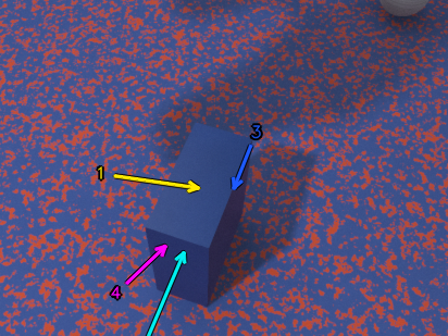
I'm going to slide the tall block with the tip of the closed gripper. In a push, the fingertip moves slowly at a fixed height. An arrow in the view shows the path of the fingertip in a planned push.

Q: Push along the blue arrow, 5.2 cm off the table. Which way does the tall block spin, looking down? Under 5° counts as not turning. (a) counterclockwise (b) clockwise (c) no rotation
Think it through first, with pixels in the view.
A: The push goes from (250, 145) to (234, 187).
In the view, it goes mostly down.
The center of mass is at (201, 219). Projected to the push's height, it's at (201, 209).
The push's line passes right of the center of mass.
Pushing down, right of the center of mass, turns it clockwise.
Answer: b
